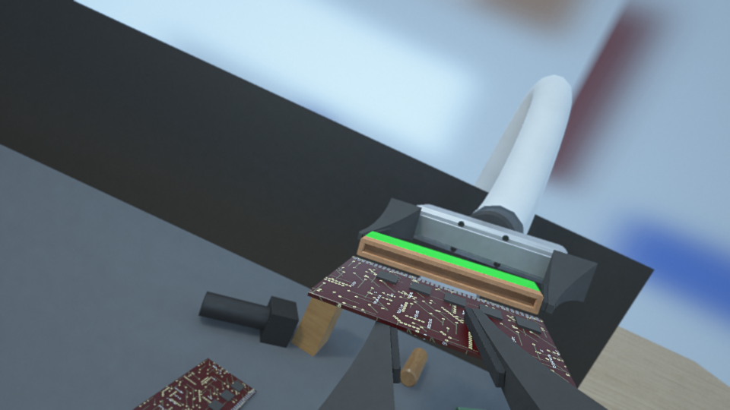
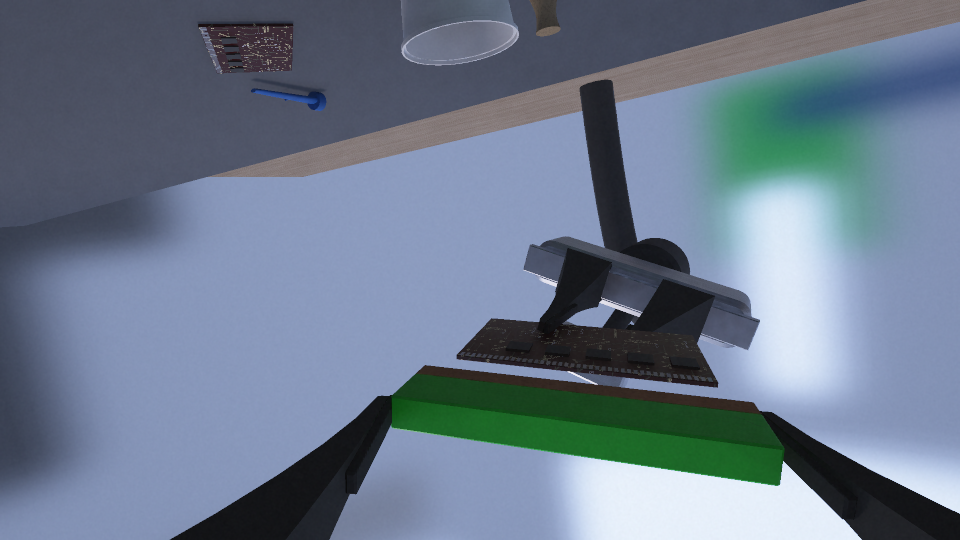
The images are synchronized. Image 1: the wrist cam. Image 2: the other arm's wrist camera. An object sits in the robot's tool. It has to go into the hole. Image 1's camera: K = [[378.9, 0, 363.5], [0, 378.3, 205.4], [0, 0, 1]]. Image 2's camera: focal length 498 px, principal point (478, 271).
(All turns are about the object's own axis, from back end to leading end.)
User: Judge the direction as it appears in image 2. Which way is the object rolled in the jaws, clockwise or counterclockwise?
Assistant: Counterclockwise
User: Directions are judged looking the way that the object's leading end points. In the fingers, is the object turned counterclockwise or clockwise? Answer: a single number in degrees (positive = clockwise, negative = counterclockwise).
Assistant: 14
